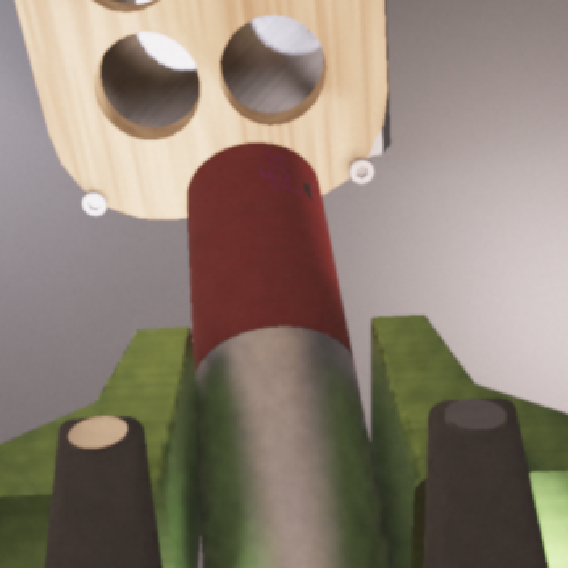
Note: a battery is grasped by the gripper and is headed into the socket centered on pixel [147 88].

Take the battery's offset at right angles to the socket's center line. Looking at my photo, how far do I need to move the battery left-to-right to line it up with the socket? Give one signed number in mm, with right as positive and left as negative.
-18.4 mm
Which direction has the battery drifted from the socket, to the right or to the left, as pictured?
It has drifted to the right.
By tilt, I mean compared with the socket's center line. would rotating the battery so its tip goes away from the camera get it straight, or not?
yes
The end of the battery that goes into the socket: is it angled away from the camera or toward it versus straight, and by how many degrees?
Toward the camera, 17.2°
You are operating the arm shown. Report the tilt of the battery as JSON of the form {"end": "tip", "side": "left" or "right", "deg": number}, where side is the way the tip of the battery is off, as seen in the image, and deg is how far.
{"end": "tip", "side": "left", "deg": 6.7}
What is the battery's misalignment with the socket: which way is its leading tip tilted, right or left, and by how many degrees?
Left, 6.7 degrees
